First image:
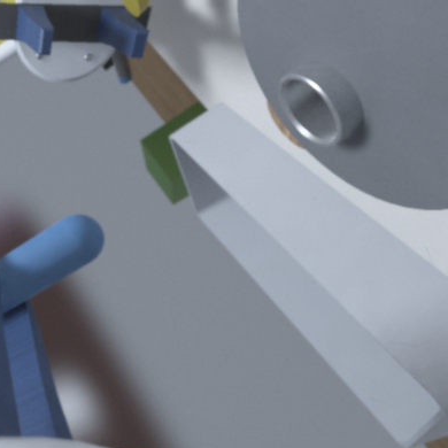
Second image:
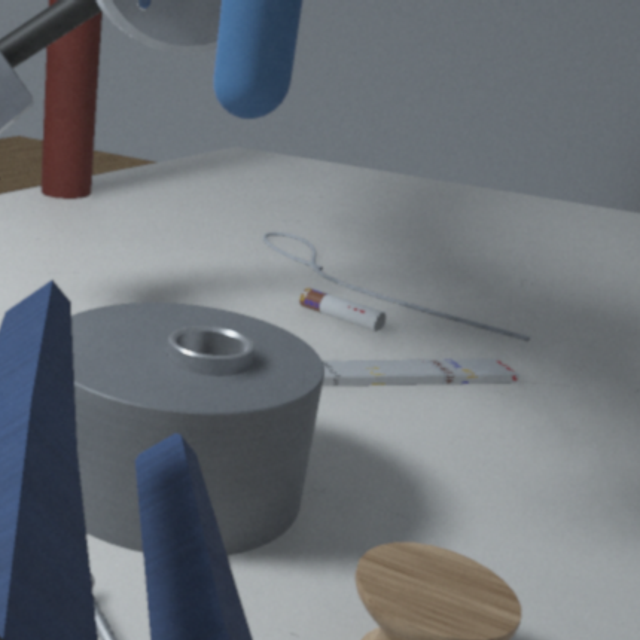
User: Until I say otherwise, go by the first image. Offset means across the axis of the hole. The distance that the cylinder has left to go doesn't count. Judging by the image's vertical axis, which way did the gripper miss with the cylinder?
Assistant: Up
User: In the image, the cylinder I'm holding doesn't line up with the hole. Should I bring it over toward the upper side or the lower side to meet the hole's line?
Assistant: lower
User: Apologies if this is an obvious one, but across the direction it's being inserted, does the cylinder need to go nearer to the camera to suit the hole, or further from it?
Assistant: nearer
